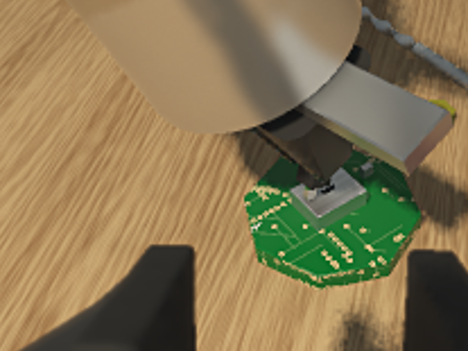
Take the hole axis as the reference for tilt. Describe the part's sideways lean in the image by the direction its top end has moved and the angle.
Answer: Right, 11°

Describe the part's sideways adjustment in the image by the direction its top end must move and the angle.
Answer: Left, 11°

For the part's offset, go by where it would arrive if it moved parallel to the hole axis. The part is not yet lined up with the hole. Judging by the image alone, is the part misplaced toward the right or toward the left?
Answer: Toward the left

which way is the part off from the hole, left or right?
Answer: left

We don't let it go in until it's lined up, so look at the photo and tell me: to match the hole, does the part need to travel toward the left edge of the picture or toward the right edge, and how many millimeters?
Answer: Toward the right edge, 6 mm

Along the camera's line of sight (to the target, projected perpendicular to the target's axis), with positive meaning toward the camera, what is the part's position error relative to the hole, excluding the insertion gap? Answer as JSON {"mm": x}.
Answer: {"mm": 5}

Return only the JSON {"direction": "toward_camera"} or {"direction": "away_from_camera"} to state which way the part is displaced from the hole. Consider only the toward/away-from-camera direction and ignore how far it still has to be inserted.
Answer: {"direction": "toward_camera"}
